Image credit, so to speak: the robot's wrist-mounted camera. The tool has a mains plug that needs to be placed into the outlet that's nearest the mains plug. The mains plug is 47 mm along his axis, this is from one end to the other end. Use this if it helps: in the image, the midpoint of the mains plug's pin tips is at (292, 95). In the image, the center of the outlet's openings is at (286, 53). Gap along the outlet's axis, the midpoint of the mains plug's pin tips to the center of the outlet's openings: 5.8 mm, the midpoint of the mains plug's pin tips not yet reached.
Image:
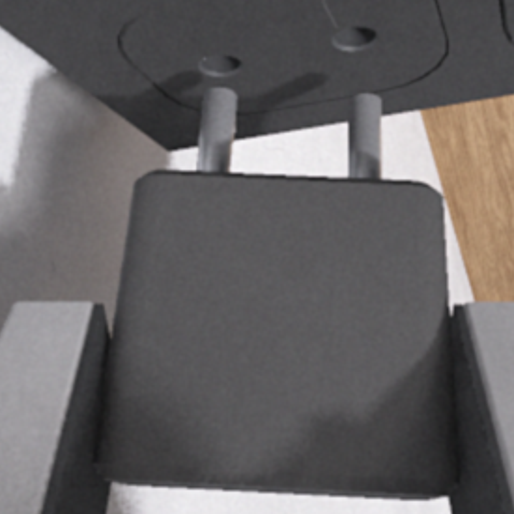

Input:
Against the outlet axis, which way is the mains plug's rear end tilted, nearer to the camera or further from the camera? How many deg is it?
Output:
4.8 degrees nearer
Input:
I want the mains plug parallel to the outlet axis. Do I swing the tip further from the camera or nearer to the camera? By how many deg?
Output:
4.8 degrees nearer
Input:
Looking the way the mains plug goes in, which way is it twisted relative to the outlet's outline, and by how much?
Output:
Clockwise, 19.3°
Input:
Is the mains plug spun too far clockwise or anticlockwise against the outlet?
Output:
clockwise
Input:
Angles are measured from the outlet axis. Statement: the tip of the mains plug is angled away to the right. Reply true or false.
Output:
true
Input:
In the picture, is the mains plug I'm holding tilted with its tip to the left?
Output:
No
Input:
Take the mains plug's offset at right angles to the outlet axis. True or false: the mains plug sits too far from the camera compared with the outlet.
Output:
True
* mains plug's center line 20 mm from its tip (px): (286, 239)
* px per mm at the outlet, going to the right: 7.5
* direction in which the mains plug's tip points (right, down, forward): [0.05, -0.89, 0.45]
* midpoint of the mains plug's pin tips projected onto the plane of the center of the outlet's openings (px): (290, 57)
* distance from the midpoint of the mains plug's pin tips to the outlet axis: 1.3 mm
